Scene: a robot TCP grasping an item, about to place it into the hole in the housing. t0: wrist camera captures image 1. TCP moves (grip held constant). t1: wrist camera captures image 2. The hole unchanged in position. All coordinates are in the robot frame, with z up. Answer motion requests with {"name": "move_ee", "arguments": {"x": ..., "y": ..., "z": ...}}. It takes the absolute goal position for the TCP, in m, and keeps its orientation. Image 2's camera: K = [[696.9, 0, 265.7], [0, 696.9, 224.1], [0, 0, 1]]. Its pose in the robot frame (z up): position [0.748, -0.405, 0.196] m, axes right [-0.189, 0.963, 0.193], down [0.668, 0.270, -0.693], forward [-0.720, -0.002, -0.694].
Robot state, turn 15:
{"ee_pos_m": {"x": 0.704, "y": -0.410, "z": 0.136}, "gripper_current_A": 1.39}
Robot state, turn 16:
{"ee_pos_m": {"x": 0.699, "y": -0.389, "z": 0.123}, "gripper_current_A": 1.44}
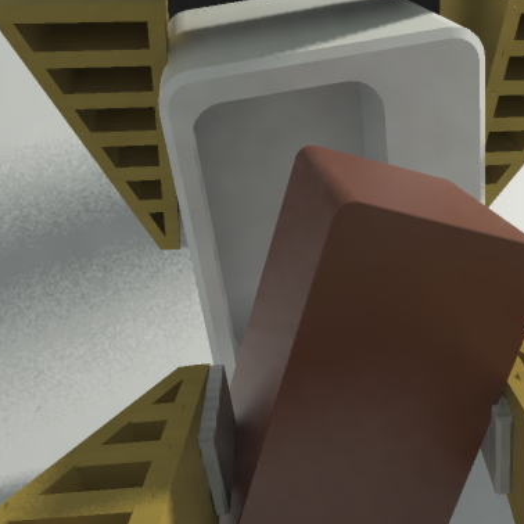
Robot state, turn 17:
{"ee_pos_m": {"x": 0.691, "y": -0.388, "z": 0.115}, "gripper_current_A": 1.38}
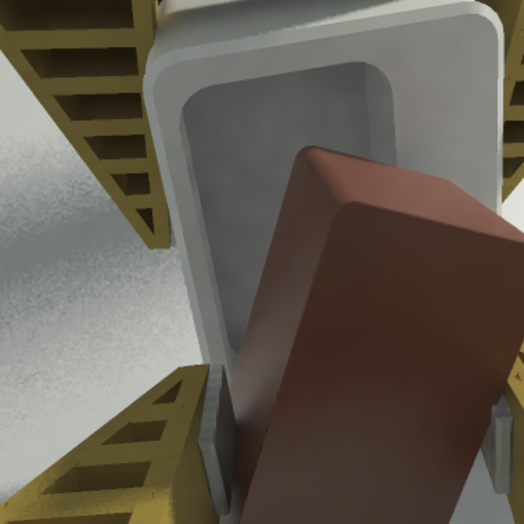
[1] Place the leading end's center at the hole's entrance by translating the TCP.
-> {"name": "move_ee", "arguments": {"x": 0.679, "y": -0.394, "z": 0.118}}
